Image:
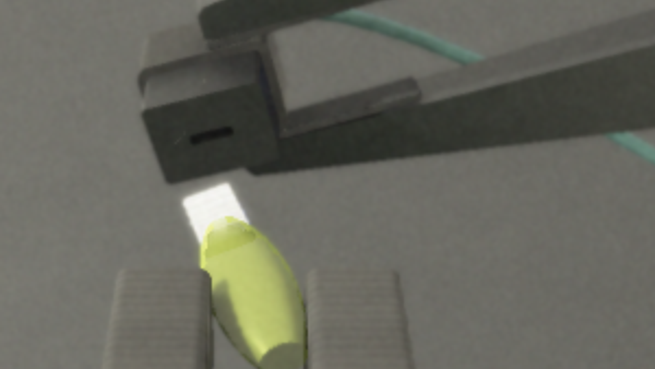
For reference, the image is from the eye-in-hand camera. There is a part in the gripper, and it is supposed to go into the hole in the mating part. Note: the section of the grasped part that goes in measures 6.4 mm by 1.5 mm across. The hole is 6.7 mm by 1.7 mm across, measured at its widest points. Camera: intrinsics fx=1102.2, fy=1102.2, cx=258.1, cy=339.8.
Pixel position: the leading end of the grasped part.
[207, 195]

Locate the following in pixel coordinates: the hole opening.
[211, 135]

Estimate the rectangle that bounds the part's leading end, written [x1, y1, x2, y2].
[183, 183, 231, 207]

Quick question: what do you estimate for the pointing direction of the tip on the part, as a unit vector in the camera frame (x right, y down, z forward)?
[-0.24, -0.55, 0.80]

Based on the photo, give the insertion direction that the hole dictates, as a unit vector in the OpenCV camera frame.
[0.00, -0.63, 0.78]

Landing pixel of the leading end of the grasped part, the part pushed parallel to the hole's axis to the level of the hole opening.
[213, 101]

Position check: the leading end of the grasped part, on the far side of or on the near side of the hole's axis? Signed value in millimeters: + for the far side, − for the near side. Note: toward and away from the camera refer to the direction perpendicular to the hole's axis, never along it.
-5.6

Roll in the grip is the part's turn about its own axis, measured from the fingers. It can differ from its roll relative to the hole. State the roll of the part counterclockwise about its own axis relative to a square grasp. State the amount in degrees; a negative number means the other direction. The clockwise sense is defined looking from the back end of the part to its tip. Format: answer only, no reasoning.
15.6

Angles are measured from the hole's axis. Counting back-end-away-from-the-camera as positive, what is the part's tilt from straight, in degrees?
-6.0 degrees

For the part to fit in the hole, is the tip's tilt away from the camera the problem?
Yes

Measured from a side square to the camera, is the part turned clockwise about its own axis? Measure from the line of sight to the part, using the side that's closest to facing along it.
Yes
